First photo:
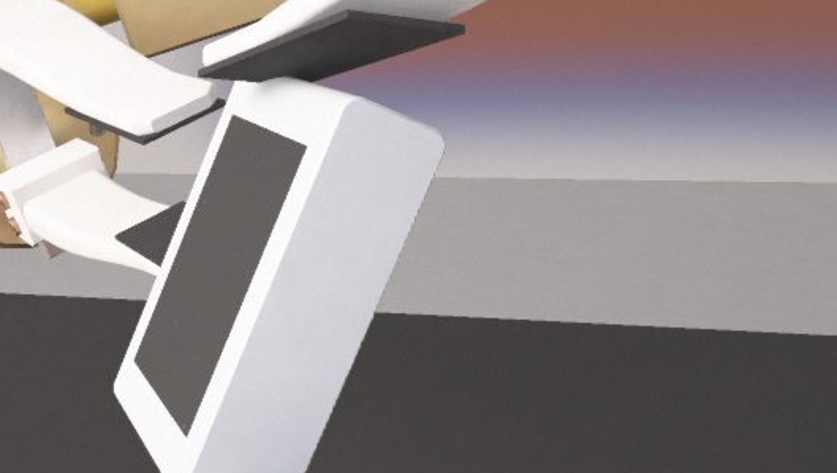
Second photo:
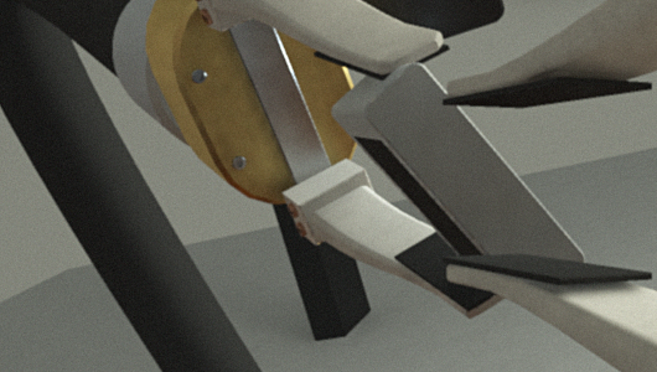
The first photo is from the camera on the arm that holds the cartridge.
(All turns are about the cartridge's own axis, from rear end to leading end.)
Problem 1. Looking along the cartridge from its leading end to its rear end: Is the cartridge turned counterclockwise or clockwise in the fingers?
Counterclockwise
